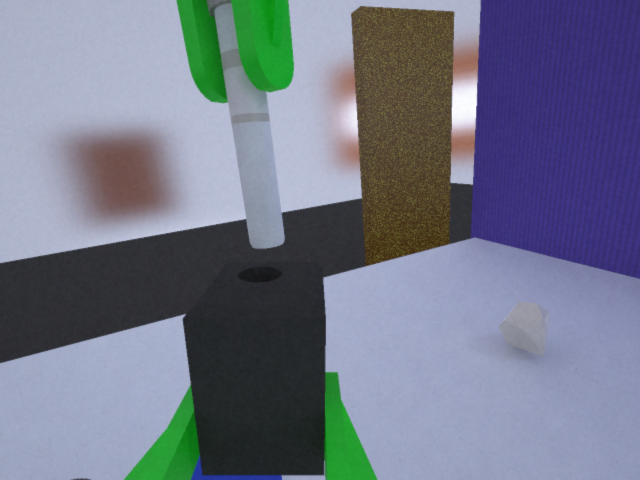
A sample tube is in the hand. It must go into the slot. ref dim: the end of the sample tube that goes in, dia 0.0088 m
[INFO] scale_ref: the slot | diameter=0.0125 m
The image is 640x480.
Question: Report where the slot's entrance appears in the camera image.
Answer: [260, 274]
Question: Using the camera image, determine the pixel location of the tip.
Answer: [267, 244]
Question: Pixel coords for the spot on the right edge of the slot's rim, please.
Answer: [282, 272]
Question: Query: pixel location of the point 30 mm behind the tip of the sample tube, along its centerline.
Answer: [250, 118]
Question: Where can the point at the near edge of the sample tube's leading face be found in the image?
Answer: [268, 248]
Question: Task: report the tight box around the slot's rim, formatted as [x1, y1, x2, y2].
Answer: [237, 266, 282, 282]
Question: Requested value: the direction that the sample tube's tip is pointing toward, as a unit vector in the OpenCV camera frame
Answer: [0.10, 0.96, 0.26]
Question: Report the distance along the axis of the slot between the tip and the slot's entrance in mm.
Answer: 11 mm
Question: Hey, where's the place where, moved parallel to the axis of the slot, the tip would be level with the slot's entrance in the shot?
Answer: [269, 283]
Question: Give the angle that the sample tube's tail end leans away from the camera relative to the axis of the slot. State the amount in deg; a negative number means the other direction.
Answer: 2
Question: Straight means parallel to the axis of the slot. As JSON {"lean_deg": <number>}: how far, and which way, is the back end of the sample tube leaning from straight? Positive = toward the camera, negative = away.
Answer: {"lean_deg": -2}
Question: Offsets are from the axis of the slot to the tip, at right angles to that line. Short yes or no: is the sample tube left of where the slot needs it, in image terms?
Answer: No
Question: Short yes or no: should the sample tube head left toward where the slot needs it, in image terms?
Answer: Yes
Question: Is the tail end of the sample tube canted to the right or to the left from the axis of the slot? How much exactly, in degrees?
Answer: Left, 5 deg
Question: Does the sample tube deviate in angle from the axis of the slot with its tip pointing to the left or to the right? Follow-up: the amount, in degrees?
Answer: Right, 5 deg
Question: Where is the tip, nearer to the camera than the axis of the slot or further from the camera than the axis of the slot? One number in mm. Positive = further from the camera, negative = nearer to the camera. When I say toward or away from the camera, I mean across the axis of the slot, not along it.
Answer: -8
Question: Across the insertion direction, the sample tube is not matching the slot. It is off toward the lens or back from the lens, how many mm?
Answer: Toward the lens, 8 mm.
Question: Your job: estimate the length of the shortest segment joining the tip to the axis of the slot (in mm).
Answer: 8 mm
